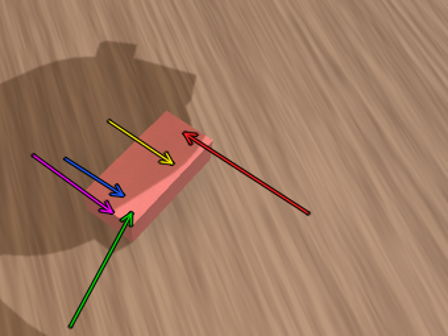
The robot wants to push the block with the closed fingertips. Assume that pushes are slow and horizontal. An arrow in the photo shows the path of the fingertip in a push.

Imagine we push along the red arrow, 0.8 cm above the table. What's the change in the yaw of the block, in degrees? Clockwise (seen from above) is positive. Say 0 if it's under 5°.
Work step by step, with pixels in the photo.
The push goes from [308, 213] to [184, 133].
In the photo, it goes mostly left.
The center of mass is at [150, 174].
The push's line passes above the center of mass.
Pushing left, above the center of mass, turns it counterclockwise.
Answer: -31
